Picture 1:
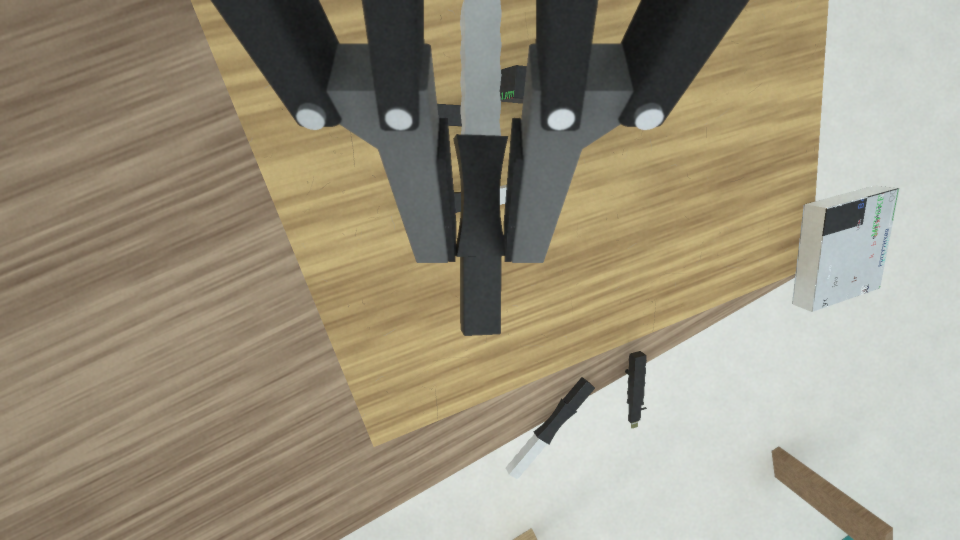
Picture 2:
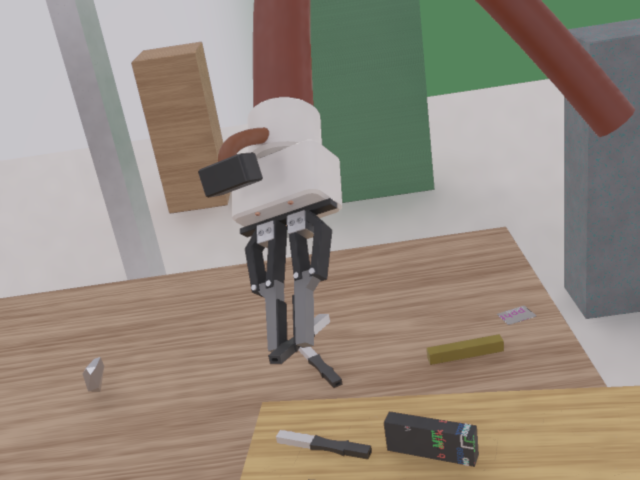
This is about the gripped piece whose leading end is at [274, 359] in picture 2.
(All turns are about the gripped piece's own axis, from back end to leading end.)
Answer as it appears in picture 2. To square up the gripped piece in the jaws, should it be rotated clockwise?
no

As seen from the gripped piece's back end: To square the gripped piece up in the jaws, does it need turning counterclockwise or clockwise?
clockwise

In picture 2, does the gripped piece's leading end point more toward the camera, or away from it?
toward

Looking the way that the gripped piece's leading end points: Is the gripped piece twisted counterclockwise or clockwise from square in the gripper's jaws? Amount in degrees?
11 degrees counterclockwise
